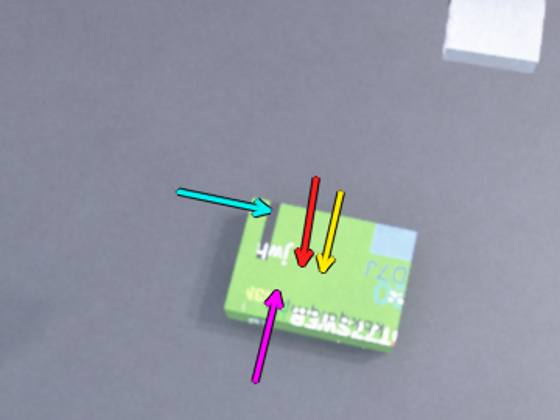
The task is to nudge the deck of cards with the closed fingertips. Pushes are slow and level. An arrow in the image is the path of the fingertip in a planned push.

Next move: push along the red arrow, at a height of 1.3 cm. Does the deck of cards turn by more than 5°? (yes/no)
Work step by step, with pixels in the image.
The push goes from [316, 178] to [302, 263].
In the image, it goes mostly down.
The center of mass is at [321, 275].
The push's line passes left of the center of mass.
Pushing down, left of the center of mass, turns it counterclockwise.
Answer: yes
